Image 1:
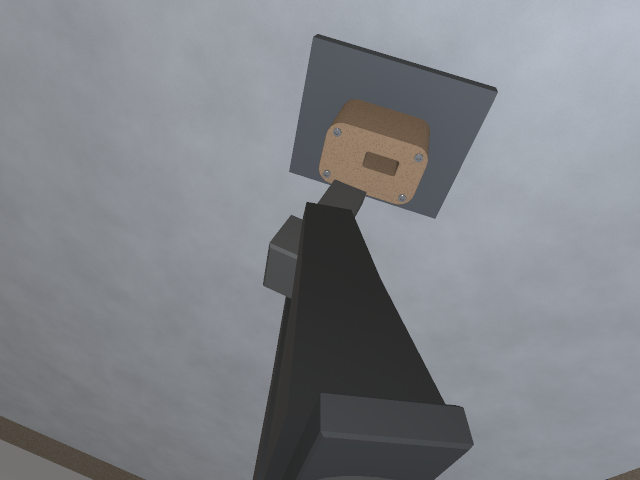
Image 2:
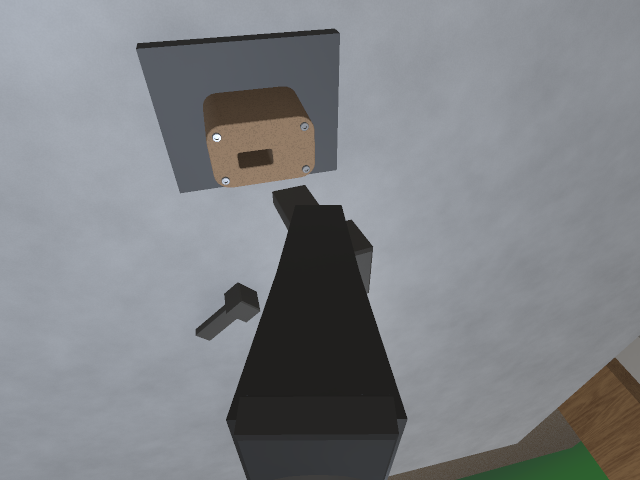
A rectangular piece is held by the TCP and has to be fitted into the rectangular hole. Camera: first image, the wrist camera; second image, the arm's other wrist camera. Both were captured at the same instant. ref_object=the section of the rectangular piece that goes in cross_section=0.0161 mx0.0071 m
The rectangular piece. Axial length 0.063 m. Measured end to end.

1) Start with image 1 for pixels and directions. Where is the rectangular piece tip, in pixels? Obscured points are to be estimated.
(349, 191)
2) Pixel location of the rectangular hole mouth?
(380, 164)
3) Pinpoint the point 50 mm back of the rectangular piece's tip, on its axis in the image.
(307, 257)
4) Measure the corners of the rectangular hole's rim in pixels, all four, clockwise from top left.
(366, 151), (399, 162), (393, 177), (361, 166)
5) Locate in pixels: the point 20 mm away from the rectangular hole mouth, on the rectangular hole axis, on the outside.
(375, 181)
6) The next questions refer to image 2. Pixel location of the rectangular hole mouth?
(255, 158)
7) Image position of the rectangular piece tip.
(288, 193)
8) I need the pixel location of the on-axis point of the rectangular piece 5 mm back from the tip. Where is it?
(292, 199)
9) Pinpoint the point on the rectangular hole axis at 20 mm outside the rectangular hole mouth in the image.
(261, 179)
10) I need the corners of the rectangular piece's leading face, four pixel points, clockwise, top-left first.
(272, 191), (303, 184), (304, 196), (273, 202)
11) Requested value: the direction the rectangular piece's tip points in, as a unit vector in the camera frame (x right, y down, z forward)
[-0.37, -0.58, 0.72]
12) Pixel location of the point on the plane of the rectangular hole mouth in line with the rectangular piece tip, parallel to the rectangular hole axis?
(275, 156)
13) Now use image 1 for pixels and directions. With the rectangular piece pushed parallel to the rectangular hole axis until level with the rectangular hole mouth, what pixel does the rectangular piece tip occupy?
(361, 158)
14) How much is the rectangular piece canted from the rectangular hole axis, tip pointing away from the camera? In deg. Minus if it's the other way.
-4
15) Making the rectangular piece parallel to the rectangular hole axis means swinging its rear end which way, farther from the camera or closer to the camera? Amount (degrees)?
closer, 4 degrees
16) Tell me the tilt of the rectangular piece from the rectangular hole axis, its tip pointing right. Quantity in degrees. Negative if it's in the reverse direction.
7
